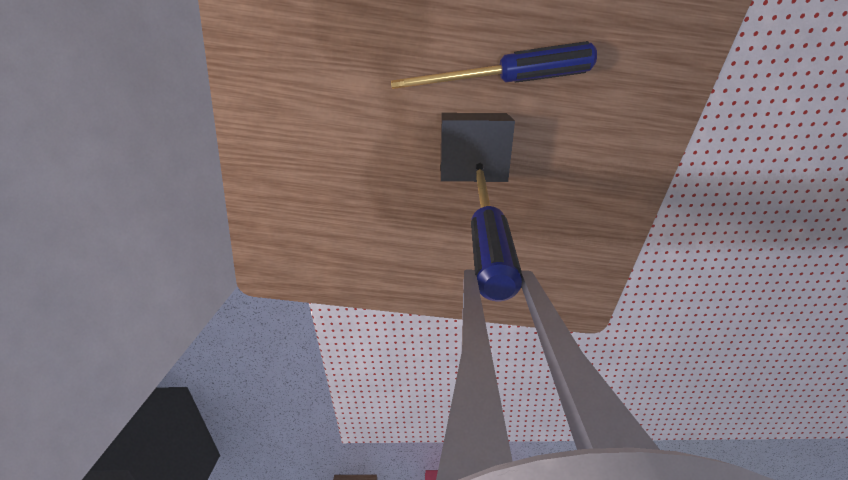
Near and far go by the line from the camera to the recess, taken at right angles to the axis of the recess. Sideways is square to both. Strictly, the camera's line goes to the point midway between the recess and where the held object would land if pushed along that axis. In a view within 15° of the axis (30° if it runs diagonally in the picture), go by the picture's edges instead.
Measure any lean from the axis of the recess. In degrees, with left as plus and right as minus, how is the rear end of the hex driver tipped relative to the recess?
+3°
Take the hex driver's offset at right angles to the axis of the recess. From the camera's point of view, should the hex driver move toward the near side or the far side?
Toward the near side.
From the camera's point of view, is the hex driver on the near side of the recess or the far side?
The far side.
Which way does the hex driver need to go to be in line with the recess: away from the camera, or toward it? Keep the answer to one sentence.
It needs to go toward the camera.
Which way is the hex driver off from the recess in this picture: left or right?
left
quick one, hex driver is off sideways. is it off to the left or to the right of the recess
to the left
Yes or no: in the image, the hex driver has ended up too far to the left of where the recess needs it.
Yes
